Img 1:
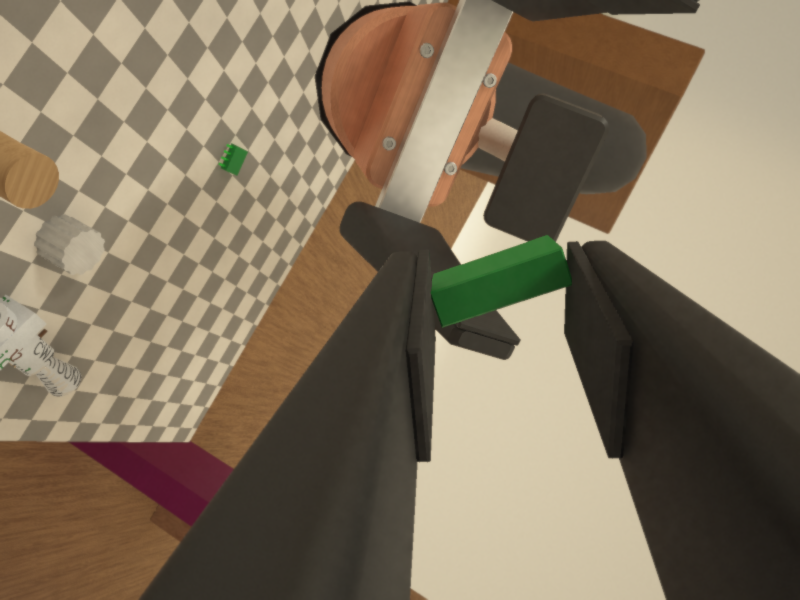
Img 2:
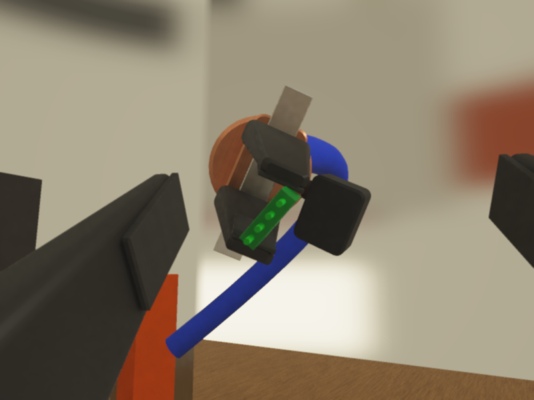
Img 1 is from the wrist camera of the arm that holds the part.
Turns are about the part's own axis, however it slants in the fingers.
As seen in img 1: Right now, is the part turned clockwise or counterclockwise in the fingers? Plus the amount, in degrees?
Counterclockwise, 16 degrees

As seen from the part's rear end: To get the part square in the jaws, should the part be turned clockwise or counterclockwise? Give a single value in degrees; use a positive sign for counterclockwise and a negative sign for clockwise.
-16

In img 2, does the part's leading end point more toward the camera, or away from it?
Toward
